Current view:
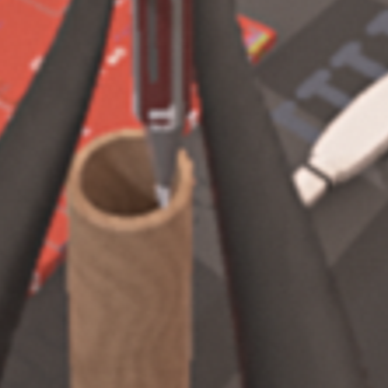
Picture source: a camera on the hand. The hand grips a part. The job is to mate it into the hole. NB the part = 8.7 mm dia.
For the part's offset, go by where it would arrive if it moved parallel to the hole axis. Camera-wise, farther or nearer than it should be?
Nearer
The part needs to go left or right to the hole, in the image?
Left
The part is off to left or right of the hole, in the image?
Right
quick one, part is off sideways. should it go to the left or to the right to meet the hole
to the left
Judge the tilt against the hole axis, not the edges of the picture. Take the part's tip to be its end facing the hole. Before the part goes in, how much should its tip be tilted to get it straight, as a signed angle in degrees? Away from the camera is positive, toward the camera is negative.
+3°
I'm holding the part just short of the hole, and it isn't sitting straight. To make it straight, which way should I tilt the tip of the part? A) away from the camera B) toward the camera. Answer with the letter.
A
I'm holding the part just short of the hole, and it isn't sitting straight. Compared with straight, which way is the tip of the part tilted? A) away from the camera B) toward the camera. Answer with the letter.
B
